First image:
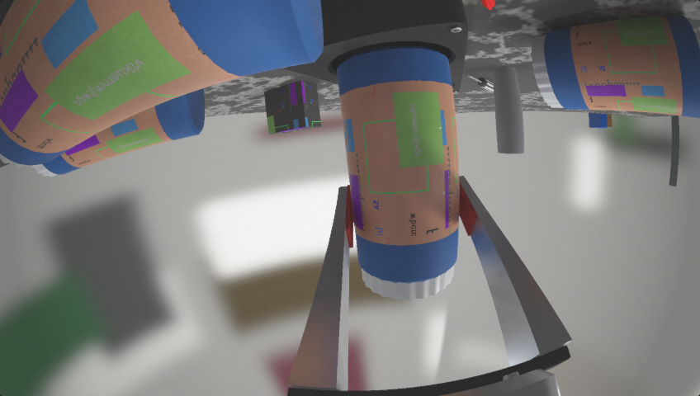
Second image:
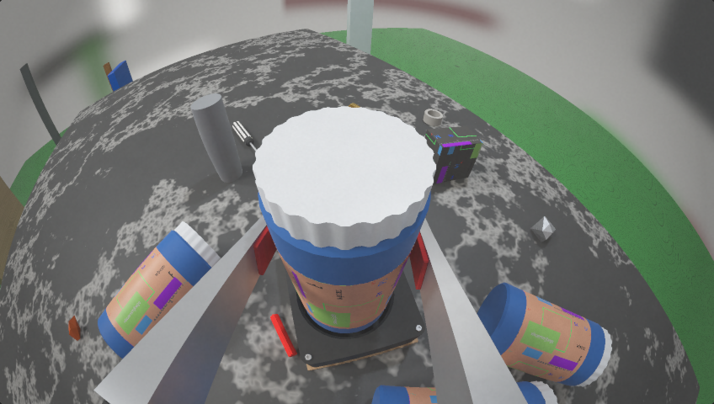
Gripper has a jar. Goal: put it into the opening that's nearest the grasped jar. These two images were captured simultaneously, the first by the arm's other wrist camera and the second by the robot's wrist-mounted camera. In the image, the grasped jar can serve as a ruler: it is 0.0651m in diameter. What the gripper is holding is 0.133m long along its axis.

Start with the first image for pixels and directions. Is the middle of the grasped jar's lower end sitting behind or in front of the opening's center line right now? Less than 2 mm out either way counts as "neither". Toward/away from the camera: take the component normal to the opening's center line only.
neither
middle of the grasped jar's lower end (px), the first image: (392, 63)
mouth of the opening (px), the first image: (391, 63)
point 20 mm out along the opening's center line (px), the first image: (396, 95)
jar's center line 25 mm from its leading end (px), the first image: (397, 104)
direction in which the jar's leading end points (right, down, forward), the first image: [-0.11, -0.97, -0.24]
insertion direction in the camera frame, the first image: [-0.11, -0.97, -0.24]
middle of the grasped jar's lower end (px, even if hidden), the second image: (345, 292)
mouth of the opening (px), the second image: (345, 291)
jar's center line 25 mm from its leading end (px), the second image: (344, 280)
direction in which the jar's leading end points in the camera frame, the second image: [-0.04, 0.65, 0.76]
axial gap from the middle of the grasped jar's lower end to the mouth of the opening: 0.2 mm
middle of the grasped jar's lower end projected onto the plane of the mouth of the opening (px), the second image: (345, 292)
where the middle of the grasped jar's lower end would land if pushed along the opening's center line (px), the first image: (392, 63)
